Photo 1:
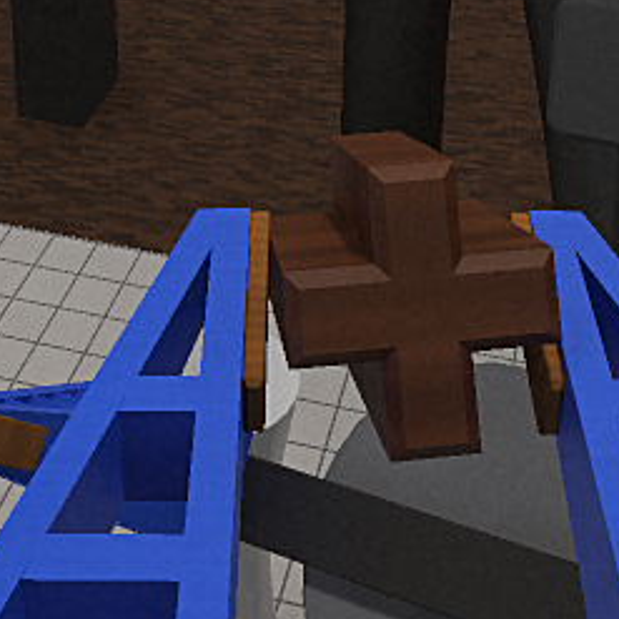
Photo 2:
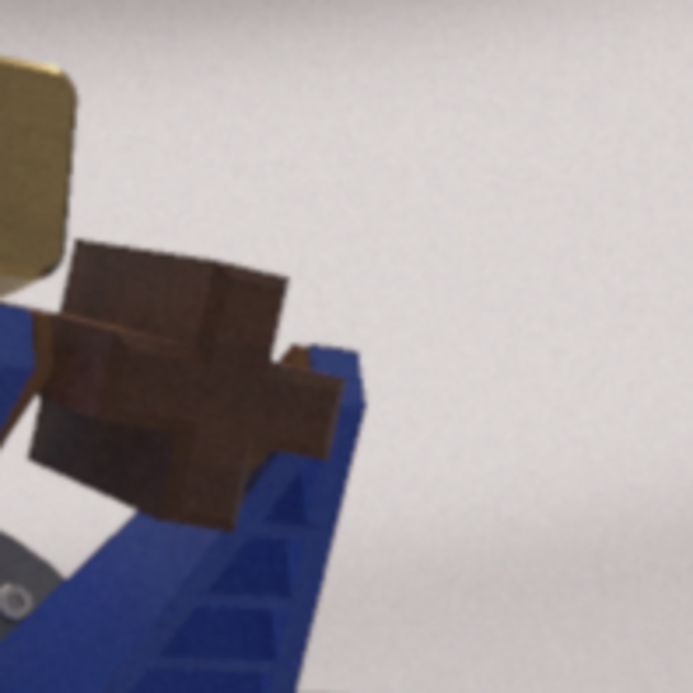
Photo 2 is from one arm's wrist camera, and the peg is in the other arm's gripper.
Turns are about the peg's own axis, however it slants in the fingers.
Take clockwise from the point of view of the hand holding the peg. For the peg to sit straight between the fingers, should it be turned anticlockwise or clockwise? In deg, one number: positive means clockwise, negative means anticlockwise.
5
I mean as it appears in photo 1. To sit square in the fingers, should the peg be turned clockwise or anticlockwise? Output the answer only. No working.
Clockwise
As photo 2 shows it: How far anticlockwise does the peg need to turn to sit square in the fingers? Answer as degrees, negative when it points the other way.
5
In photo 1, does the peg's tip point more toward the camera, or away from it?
Away
